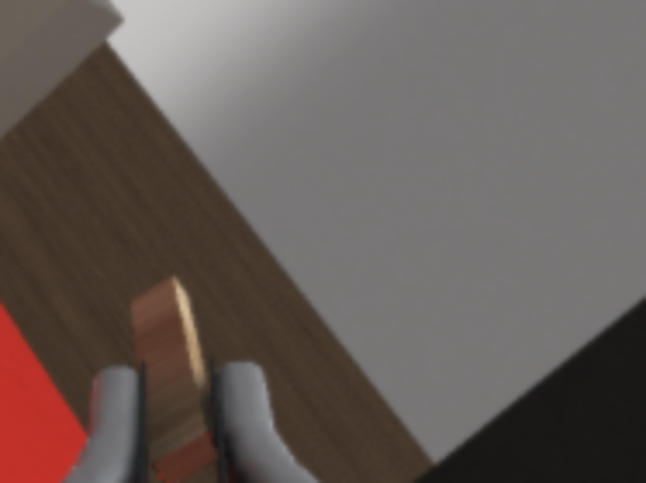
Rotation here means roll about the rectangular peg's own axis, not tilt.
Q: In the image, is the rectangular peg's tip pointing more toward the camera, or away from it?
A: Away

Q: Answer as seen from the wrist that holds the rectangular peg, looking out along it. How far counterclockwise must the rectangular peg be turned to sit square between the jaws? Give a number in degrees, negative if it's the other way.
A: -29
